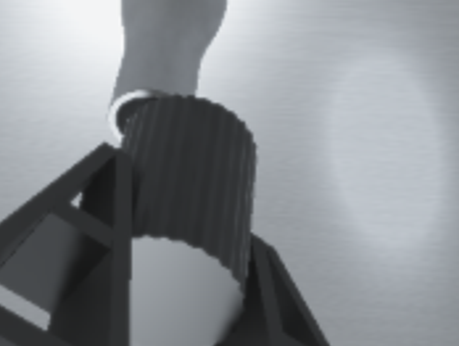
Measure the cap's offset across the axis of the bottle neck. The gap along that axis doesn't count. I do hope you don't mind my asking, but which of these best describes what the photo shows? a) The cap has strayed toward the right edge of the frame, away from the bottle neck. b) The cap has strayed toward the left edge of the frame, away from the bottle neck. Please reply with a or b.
a
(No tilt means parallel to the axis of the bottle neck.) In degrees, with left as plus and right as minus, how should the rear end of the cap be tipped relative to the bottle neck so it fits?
-2°
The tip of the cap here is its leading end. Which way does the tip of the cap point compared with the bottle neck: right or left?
Right
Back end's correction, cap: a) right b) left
a
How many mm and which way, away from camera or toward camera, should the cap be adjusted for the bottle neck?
3.2 mm away from the camera.
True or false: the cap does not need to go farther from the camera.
False
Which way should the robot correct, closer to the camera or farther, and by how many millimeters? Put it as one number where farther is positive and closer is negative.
+3.2 mm
